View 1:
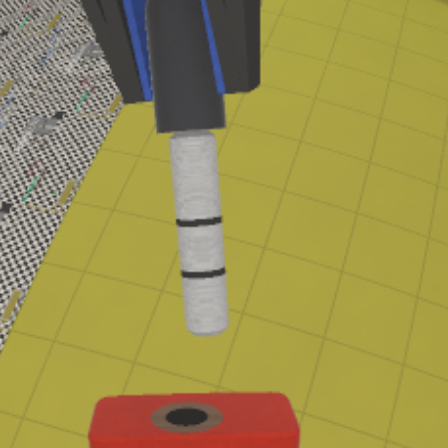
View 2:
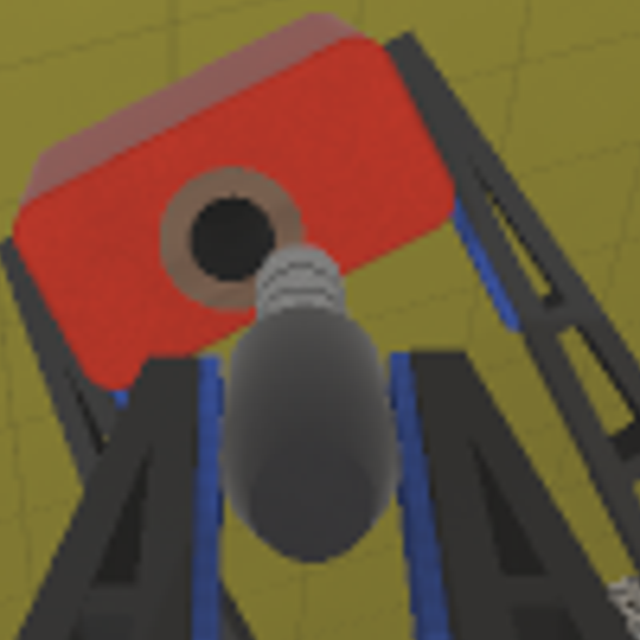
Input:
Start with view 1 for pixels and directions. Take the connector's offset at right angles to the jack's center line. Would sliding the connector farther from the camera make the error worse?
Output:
No

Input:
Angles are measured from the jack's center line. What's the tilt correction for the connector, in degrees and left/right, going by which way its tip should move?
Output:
4° left

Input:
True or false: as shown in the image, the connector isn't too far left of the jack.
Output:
True
